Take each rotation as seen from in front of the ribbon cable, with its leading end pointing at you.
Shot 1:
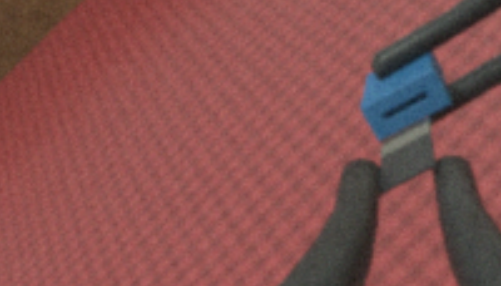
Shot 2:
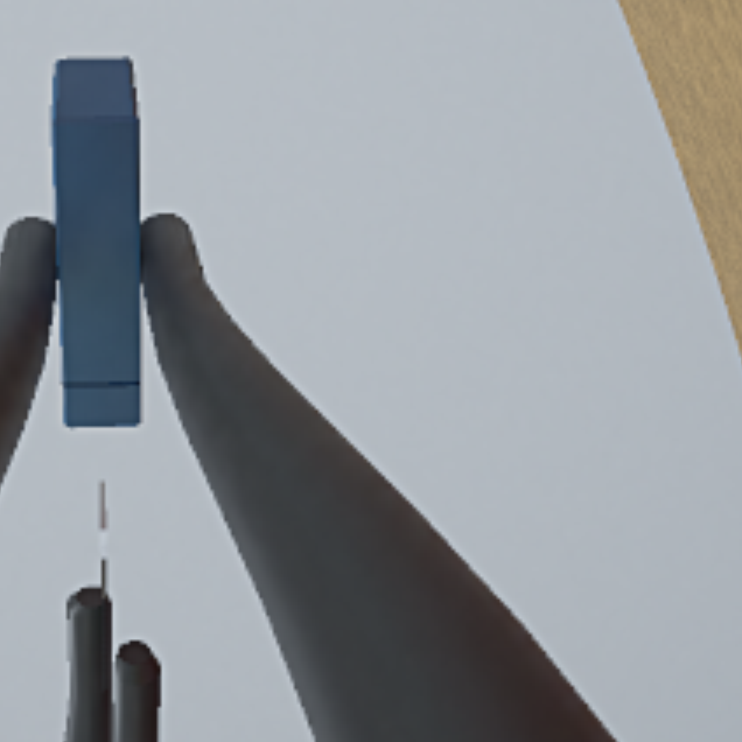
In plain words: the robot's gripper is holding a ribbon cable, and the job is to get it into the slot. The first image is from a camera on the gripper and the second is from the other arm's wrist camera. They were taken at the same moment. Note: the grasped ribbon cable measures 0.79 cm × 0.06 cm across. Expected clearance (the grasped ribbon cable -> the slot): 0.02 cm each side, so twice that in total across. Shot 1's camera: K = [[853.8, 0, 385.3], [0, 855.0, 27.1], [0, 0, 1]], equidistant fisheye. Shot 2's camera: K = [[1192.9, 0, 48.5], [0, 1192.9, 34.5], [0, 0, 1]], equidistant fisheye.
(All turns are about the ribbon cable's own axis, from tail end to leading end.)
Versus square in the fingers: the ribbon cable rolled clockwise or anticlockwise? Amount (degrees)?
27° clockwise
